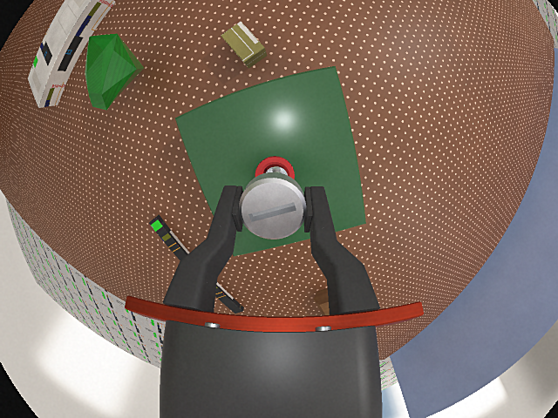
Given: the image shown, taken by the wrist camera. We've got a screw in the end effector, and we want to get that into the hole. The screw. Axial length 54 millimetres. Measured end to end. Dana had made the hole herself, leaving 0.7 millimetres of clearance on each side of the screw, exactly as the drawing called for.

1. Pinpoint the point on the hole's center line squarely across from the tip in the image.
x=274, y=179

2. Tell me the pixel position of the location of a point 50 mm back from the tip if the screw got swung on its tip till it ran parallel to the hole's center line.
x=272, y=208

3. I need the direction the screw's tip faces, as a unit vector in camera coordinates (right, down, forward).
[-0.03, -0.42, 0.91]

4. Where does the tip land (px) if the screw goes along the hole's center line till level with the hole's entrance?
x=276, y=174

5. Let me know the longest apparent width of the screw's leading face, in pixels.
21 px

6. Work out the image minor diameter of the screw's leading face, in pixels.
20 px

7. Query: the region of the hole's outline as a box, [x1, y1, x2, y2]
[262, 164, 286, 187]

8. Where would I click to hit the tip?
x=276, y=177

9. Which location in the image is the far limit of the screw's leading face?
x=275, y=187

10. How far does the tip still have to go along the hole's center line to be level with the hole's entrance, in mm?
Unclear at this size: probably 6 to 22 mm. A closer look would help.

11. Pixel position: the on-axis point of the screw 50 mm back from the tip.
x=272, y=208

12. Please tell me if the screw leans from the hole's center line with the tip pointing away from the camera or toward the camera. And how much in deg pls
0 deg

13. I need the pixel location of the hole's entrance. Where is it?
x=274, y=176

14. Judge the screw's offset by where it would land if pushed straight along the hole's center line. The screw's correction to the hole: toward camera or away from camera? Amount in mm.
Away from camera, 2 mm.

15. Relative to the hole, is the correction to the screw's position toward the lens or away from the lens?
Away from the lens
